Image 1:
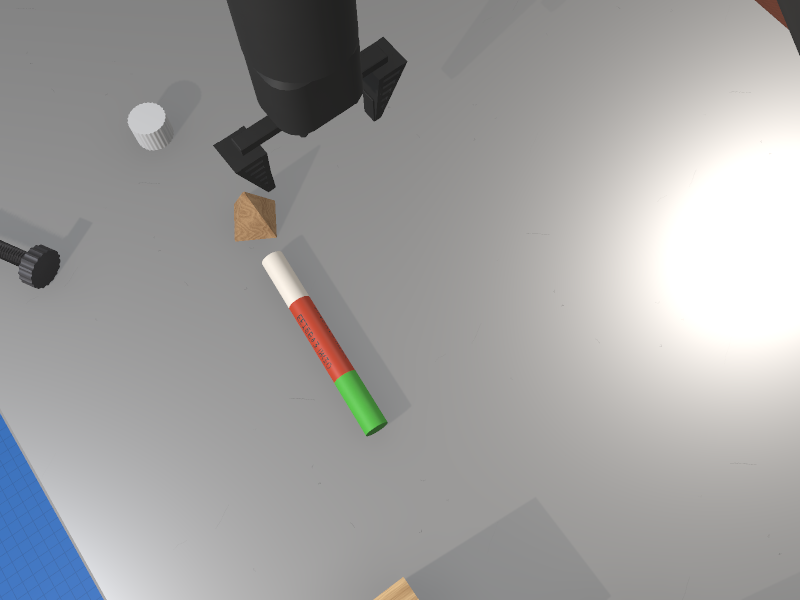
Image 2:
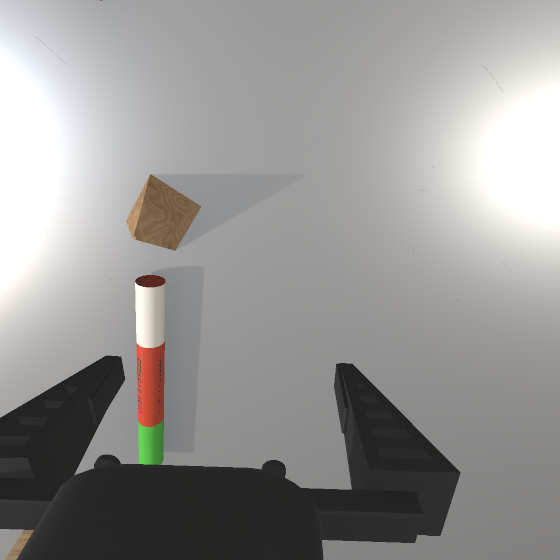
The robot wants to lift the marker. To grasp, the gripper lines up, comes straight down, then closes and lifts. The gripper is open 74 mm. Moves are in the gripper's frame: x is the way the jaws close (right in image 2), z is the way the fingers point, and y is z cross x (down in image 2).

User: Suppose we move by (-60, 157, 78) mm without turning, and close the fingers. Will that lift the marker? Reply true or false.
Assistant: false

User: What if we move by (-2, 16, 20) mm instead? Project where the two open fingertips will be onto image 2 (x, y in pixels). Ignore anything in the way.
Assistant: (143, 369) and (321, 374)

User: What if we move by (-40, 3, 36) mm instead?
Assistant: (66, 320) and (234, 325)

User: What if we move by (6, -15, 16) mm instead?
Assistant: (151, 308) and (351, 314)

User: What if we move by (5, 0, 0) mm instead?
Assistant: (137, 368) and (348, 375)

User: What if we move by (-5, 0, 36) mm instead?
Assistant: (145, 315) and (314, 321)

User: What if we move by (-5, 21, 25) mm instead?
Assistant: (142, 372) and (313, 378)

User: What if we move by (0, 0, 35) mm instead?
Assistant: (155, 318) and (325, 323)
